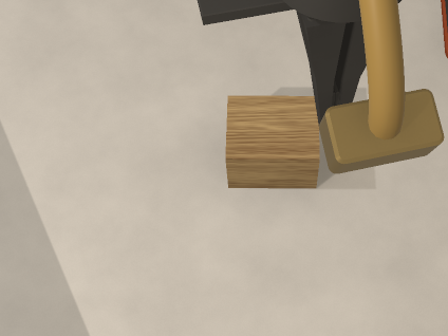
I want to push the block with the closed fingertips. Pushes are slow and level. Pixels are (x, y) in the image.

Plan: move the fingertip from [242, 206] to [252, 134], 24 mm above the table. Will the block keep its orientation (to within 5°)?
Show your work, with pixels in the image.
In the image, it goes mostly up.
The center of mass is at [272, 142].
The push's line passes left of the center of mass.
Pushing up, left of the center of mass, turns it clockwise.
Answer: No.
